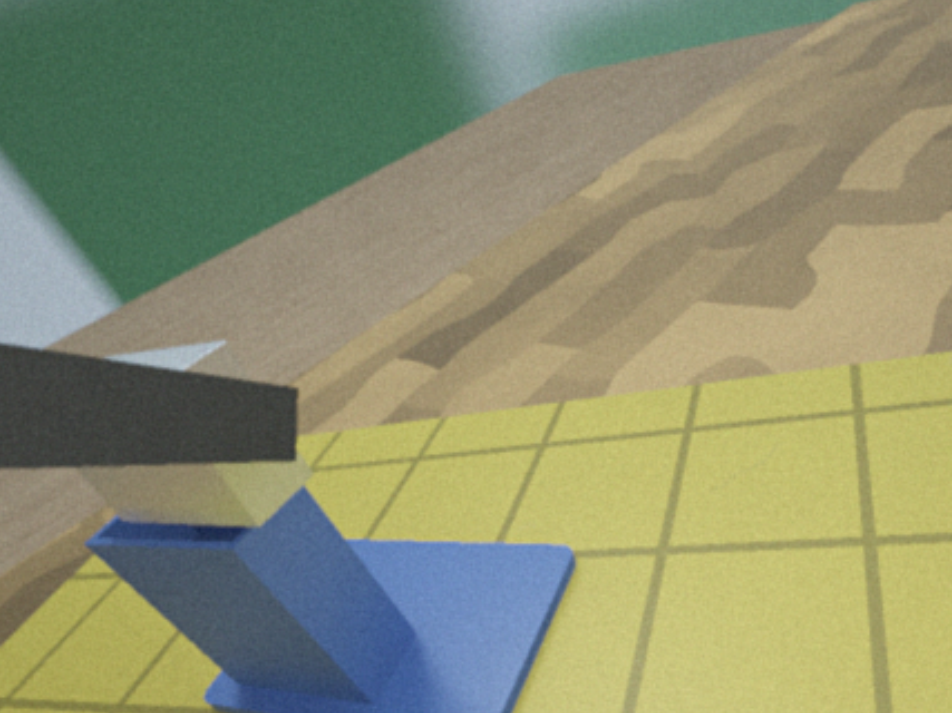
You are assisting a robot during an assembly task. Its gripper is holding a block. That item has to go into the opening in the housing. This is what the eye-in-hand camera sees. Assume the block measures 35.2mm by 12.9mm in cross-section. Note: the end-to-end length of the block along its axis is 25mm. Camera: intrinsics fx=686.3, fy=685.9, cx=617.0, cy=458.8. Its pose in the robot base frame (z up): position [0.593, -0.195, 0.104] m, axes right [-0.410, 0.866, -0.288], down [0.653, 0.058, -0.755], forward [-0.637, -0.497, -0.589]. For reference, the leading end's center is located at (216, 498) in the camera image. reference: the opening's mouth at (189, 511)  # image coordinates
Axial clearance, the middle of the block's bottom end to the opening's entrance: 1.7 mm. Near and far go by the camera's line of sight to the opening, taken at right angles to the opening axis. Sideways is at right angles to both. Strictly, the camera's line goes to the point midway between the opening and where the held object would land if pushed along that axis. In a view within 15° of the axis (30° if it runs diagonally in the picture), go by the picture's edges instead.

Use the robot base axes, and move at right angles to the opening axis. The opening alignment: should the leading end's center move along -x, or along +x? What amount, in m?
0.0023 m +x
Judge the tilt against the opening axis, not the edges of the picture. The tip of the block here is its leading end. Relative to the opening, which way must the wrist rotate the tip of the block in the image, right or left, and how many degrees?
Right, 3 degrees
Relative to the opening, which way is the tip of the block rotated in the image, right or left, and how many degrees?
Left, 3 degrees
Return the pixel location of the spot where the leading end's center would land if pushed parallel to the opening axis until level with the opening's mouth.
(222, 505)
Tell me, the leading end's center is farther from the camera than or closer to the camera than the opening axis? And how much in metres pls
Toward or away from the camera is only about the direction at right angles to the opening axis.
0.0059 m closer
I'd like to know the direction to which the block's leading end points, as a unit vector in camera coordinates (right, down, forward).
[0.27, 0.79, 0.54]
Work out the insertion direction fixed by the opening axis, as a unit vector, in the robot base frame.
[0.00, 0.00, -1.00]
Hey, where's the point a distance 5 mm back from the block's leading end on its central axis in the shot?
(198, 476)
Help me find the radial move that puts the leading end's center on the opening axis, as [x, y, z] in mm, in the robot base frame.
[2.3, -7.0, 0.0]
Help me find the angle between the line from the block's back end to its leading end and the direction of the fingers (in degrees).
53
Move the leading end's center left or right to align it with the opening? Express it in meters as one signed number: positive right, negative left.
-0.0045
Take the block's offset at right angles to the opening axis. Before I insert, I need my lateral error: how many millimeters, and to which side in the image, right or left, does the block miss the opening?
4.5 mm, right
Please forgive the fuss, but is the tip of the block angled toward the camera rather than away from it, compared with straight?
Yes
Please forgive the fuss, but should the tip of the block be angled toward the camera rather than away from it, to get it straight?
No
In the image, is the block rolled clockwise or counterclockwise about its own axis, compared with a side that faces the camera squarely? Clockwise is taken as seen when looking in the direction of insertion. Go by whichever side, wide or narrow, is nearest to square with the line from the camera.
counterclockwise
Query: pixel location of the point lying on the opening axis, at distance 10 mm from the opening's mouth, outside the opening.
(149, 468)
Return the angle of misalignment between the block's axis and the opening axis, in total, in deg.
3
